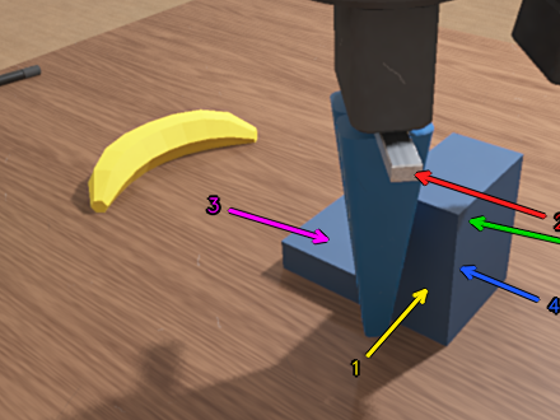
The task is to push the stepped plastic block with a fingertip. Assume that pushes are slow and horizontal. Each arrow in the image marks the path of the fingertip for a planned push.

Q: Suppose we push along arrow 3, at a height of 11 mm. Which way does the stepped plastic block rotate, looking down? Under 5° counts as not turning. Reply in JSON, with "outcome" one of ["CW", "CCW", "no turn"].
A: {"outcome": "no turn"}
